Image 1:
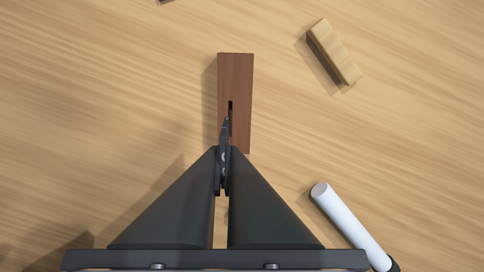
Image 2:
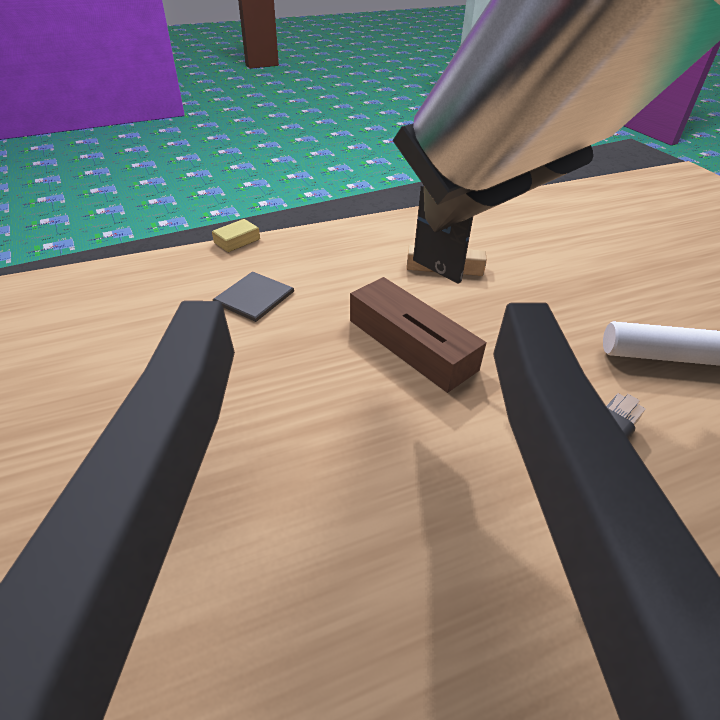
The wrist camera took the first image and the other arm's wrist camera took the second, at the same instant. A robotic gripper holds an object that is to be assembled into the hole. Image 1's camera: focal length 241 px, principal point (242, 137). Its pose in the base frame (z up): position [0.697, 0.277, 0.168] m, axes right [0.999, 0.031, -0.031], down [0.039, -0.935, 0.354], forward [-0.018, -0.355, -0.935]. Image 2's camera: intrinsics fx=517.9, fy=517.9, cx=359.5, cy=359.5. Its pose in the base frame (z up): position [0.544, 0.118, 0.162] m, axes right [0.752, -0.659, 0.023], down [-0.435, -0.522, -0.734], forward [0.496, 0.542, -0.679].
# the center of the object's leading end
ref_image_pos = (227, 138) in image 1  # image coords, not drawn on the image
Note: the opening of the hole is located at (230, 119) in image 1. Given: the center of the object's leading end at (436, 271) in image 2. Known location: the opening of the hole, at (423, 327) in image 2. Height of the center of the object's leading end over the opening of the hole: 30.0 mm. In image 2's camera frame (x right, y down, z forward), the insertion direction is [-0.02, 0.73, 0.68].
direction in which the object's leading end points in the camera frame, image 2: [-0.03, 0.76, 0.65]
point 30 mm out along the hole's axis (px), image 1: (225, 135)
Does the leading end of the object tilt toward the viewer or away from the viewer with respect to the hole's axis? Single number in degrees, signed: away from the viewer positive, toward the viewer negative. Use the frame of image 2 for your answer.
-2
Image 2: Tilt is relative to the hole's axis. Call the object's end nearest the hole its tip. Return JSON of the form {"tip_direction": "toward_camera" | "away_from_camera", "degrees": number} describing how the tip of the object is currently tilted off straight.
{"tip_direction": "toward_camera", "degrees": 2}
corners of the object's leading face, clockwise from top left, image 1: (224, 116), (228, 116), (229, 158), (225, 158)
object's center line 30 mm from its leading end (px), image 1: (223, 162)
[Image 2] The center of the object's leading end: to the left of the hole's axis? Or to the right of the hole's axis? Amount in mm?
right, 1.9 mm
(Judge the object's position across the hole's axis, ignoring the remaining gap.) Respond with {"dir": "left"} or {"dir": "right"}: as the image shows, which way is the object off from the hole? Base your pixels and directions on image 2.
{"dir": "right"}
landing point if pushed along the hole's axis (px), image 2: (428, 328)
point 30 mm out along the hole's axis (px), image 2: (431, 270)
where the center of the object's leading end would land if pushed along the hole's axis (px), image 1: (231, 122)
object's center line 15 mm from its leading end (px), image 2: (441, 237)
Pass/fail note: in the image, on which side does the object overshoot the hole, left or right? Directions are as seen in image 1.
Right
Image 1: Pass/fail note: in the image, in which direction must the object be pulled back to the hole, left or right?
Left
